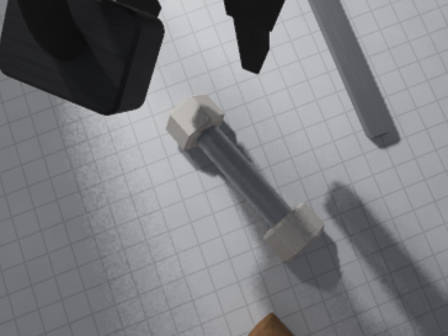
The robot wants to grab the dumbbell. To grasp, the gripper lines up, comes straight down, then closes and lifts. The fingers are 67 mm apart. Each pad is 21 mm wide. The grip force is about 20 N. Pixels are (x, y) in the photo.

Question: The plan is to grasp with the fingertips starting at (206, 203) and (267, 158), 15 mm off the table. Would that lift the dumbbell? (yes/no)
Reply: yes
